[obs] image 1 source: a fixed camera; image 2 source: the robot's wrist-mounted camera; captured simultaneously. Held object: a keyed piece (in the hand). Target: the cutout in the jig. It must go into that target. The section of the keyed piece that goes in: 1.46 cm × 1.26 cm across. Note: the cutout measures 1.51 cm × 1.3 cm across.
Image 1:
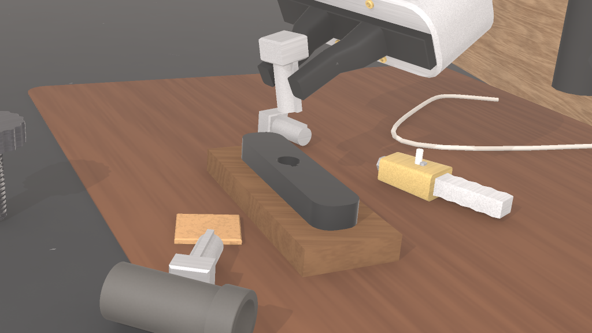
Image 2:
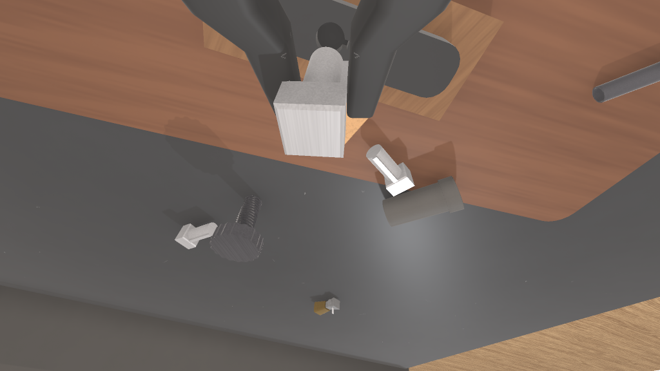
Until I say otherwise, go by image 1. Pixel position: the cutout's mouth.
x=288, y=160
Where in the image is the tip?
x=289, y=108
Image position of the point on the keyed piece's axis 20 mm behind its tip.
x=286, y=72
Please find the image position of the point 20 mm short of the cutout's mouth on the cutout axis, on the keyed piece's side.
x=291, y=125
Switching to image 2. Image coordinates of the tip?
x=326, y=64
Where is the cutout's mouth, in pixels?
x=330, y=39
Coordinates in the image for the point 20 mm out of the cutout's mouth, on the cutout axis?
x=327, y=51
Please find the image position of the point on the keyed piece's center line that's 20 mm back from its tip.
x=319, y=95
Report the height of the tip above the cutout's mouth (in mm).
30.1 mm
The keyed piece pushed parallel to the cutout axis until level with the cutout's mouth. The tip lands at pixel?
x=330, y=44
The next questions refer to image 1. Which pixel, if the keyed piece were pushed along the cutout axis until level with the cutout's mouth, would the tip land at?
x=285, y=161
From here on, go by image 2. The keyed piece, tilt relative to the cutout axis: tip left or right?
right
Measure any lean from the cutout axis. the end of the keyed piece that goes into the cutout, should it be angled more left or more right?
left
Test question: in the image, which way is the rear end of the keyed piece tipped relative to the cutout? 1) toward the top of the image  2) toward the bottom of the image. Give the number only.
2
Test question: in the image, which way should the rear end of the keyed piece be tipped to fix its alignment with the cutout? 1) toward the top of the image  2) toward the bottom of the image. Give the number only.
1
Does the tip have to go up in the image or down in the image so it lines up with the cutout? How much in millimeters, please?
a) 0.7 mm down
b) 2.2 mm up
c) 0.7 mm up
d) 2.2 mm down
b
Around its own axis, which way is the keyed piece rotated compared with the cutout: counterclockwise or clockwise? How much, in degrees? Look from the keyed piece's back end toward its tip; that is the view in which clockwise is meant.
counterclockwise, 17°
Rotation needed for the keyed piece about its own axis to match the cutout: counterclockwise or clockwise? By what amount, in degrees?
clockwise, 17°
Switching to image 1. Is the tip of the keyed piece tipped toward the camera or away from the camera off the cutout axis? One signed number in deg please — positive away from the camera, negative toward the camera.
4
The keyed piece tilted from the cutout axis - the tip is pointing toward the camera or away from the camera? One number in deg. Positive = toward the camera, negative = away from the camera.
-4
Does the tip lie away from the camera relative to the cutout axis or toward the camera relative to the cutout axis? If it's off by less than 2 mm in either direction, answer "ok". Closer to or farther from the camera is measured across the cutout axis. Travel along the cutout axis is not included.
ok
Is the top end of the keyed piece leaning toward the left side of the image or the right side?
Left side
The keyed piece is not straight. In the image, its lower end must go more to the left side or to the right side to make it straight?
left
